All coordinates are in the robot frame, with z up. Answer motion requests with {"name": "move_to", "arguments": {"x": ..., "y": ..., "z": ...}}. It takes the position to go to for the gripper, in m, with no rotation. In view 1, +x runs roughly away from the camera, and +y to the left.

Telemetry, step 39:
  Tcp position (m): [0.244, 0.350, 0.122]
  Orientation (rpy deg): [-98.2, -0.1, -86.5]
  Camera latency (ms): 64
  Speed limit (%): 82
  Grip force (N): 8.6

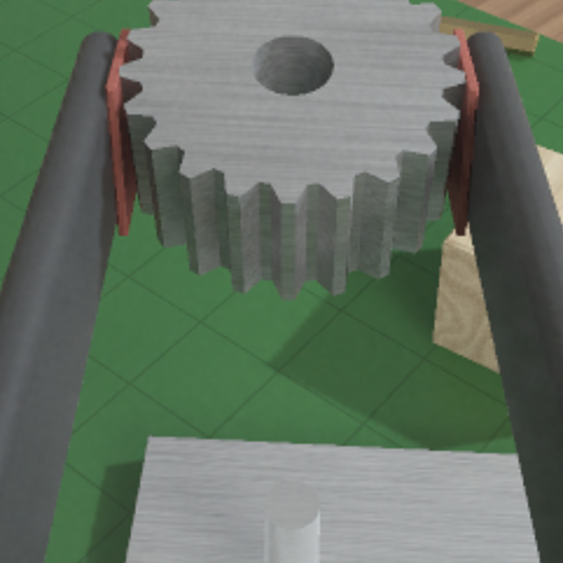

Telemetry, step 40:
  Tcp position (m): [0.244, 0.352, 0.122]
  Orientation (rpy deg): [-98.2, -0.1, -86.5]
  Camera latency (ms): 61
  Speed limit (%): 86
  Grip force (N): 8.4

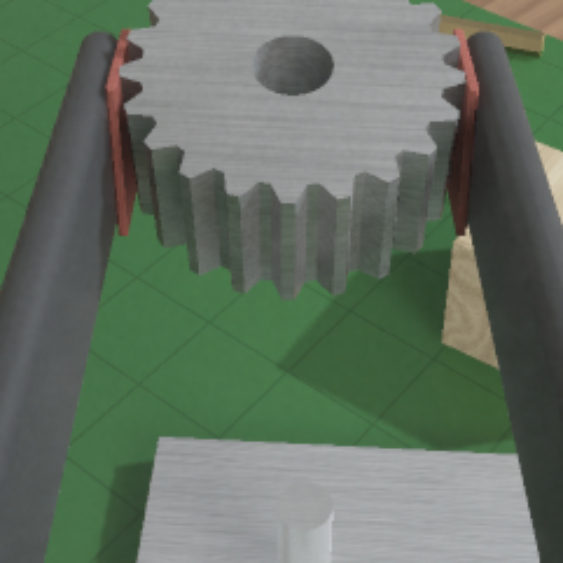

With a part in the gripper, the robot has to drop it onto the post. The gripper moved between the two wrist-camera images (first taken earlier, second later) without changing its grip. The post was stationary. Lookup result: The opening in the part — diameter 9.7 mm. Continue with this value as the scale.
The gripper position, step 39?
[0.244, 0.350, 0.122]
